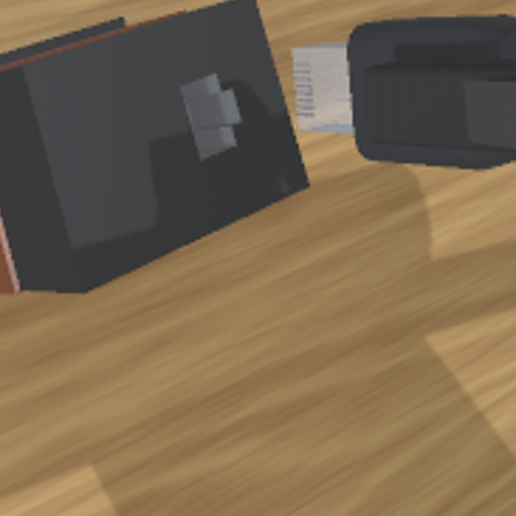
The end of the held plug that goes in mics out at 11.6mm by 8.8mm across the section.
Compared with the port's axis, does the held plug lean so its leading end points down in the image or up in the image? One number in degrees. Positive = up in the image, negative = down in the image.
7
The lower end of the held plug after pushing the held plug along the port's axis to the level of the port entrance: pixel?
(196, 106)
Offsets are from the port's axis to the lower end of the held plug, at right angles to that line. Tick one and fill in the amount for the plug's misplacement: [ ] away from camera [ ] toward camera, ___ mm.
Toward camera, 2 mm
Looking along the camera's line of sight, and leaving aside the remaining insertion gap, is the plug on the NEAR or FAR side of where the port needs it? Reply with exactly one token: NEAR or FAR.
NEAR
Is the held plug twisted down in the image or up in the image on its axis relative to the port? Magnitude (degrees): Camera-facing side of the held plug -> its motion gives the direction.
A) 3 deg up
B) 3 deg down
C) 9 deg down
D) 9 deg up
D
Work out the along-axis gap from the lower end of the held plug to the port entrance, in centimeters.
3.2 cm
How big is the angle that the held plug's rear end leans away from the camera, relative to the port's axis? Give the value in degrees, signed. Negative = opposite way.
3
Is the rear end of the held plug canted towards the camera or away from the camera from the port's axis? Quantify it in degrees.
Away, 3 deg
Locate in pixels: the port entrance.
(208, 116)
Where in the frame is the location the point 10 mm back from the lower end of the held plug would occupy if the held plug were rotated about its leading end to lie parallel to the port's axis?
(354, 78)
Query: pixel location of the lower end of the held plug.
(311, 86)
